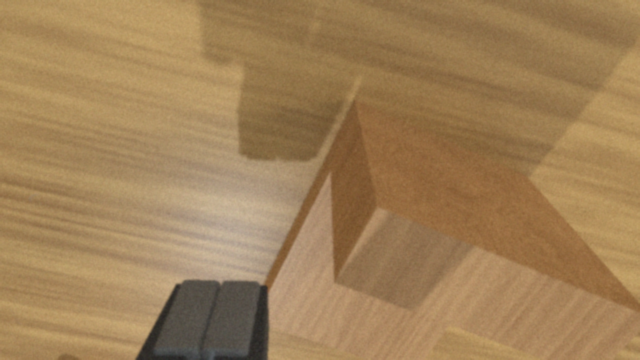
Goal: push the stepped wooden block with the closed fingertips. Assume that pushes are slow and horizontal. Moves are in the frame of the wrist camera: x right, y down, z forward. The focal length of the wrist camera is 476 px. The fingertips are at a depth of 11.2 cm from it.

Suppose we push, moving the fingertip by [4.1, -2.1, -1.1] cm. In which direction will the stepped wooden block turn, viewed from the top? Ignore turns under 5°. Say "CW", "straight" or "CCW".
CW

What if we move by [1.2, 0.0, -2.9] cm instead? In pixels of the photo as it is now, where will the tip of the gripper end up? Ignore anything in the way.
[259, 351]

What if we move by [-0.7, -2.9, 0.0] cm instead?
[193, 184]

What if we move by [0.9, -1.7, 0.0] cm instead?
[259, 234]

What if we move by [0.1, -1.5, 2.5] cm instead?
[244, 232]
